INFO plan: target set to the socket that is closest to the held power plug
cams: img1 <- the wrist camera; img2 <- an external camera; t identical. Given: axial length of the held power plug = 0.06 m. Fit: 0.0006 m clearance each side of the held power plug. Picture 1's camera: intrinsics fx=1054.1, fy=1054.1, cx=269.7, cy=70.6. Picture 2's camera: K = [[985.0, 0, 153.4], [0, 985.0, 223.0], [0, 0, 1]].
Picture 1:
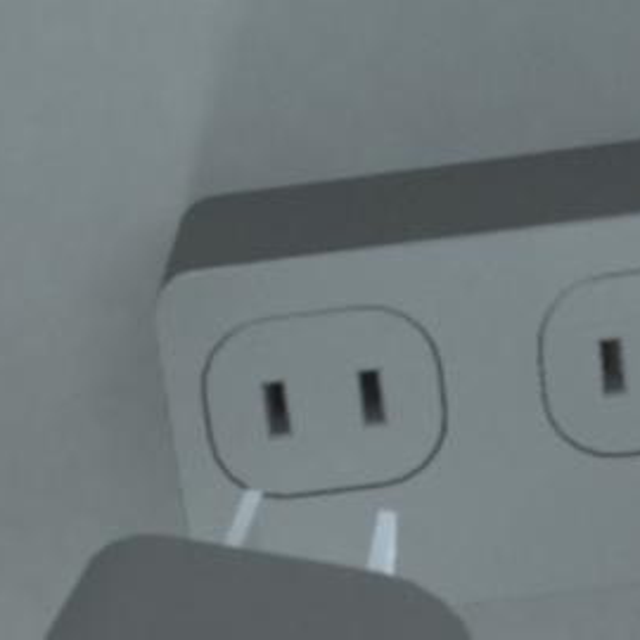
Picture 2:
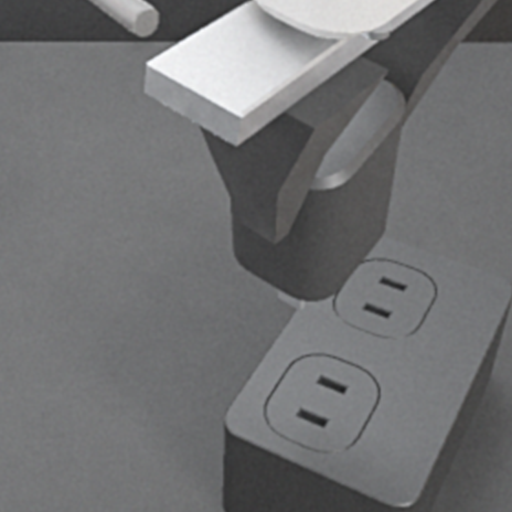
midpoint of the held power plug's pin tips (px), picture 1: (320, 526)
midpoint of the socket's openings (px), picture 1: (324, 403)
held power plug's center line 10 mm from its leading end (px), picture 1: (298, 602)
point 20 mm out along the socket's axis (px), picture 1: (331, 484)
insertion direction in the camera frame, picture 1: [0.01, -0.15, 0.99]
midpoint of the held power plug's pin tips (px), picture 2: (306, 284)
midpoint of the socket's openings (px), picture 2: (322, 400)
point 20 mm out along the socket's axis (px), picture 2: (329, 348)
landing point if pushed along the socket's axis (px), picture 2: (295, 393)
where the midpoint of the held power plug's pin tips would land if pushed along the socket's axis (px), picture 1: (308, 354)
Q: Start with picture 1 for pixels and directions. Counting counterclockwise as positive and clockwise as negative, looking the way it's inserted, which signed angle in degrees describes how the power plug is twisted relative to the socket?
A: -8.9°
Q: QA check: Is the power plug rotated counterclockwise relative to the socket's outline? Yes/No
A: No
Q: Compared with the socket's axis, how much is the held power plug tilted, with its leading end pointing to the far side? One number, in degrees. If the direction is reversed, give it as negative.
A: -4.8
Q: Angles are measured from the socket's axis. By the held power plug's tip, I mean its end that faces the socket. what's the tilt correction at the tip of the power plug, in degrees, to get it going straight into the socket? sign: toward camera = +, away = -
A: -4.8°
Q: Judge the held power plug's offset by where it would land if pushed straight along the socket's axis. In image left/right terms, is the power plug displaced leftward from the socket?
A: Yes
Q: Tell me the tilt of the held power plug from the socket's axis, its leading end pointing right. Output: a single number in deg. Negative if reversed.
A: 13.6
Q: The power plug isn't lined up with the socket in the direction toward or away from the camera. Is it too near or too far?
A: Too near
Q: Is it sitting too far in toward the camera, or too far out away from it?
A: Too far in toward the camera
